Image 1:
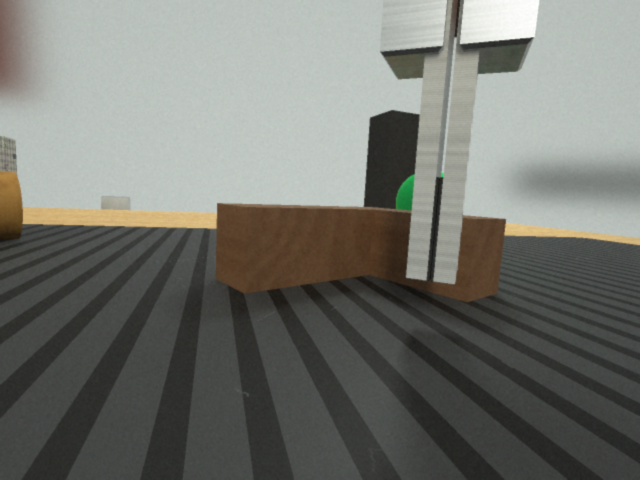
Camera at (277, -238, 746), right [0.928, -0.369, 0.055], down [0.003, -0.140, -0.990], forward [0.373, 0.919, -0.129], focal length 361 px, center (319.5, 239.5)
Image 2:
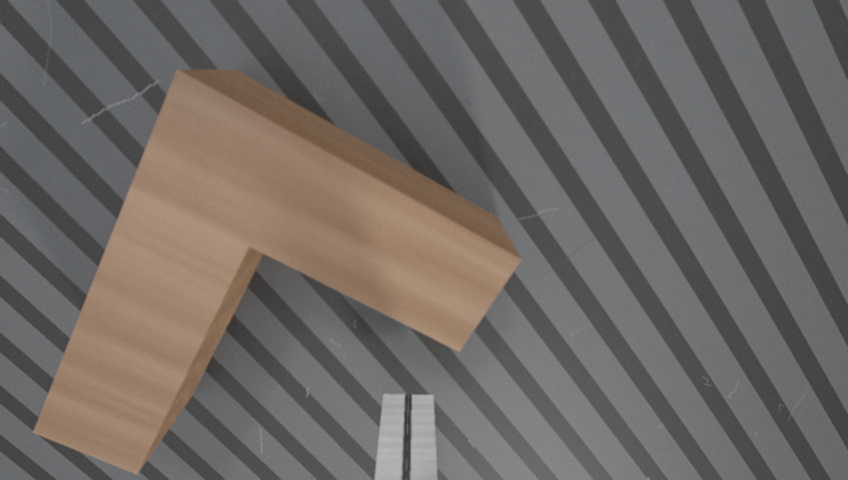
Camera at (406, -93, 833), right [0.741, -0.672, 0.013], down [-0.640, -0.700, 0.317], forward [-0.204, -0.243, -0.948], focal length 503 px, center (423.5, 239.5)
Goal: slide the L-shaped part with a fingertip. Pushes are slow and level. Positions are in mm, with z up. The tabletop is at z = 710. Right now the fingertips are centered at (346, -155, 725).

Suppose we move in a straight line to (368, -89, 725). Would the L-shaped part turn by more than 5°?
Yes.

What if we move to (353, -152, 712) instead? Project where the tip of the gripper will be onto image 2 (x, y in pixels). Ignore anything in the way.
(420, 370)

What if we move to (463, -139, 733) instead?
(804, 49)
